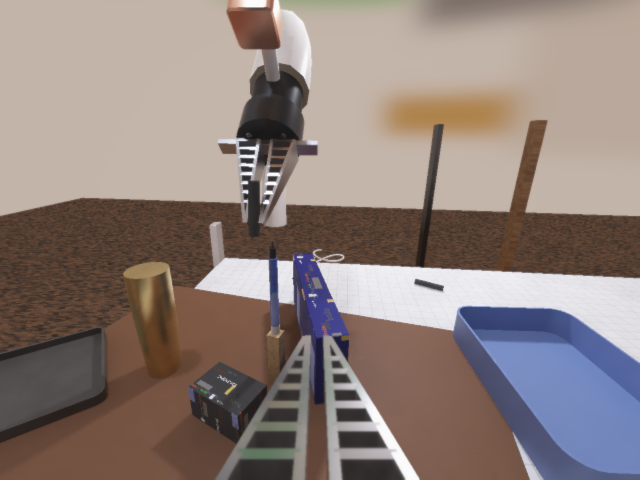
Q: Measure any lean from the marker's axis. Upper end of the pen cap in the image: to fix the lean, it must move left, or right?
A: left
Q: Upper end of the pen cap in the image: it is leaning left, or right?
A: right
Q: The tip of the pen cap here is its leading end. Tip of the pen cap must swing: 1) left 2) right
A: 2
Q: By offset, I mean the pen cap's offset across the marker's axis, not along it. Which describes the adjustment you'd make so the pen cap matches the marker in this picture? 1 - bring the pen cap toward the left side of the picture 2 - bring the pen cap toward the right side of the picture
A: 2
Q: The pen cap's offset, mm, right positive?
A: -15.2 mm
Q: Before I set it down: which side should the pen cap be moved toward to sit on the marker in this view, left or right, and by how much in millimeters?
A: Right, 15.2 millimeters
